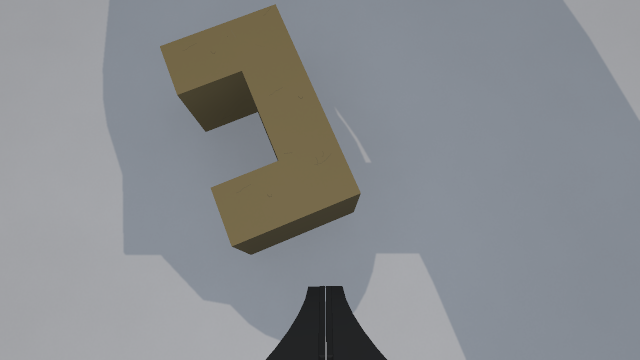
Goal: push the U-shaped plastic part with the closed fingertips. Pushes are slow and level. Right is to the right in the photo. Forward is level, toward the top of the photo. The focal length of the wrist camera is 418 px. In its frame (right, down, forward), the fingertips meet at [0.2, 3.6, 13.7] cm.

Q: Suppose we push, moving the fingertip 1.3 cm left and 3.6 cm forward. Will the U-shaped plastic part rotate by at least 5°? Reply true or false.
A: false
